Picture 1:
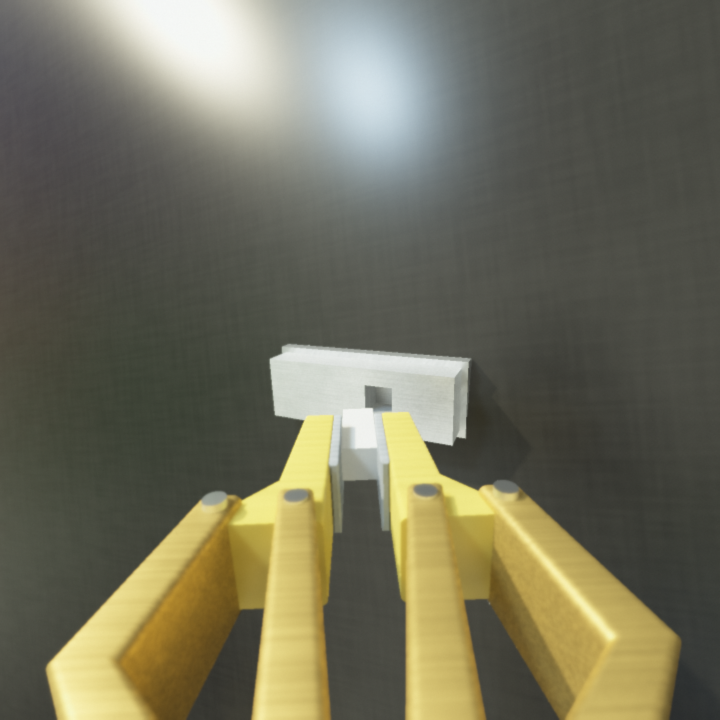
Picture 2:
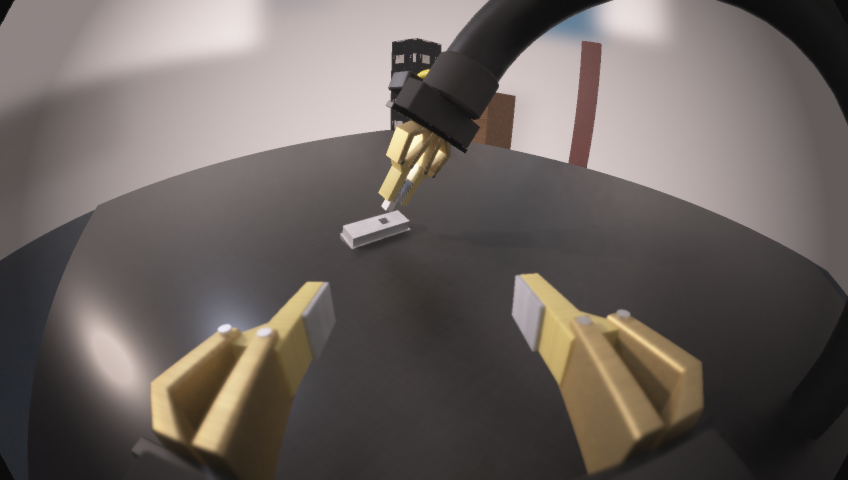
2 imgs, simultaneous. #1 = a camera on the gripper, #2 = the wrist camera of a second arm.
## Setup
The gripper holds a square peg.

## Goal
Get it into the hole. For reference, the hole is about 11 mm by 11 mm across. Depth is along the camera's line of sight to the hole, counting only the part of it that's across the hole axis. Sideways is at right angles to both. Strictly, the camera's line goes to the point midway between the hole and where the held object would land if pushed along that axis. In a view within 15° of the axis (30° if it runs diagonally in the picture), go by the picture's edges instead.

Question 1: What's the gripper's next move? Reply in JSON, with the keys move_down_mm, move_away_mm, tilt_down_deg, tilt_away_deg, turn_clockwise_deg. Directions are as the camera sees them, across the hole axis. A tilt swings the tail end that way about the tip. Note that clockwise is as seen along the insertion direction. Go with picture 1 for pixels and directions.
{"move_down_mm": -1.0, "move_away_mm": -1.1, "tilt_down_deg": -18, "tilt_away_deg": 19, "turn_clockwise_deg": 0}
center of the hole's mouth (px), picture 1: [378, 400]
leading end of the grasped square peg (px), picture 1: [358, 422]
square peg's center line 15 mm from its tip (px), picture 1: [358, 443]
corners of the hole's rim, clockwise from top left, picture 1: [364, 384], [391, 388], [392, 416], [365, 412]
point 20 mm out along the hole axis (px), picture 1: [354, 421]
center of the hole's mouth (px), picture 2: [384, 220]
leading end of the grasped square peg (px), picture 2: [386, 209]
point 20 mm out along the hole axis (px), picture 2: [386, 206]
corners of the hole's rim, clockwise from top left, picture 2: [377, 219], [385, 217], [390, 222], [382, 224]
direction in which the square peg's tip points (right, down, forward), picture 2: [-0.50, 0.81, 0.29]
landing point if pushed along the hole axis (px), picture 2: [384, 221]
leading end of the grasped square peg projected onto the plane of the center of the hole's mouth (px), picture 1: [378, 404]
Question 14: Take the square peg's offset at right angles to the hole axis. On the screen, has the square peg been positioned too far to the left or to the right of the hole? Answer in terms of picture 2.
It has been positioned too far to the right.
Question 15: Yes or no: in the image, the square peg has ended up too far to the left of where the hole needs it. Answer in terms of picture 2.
No
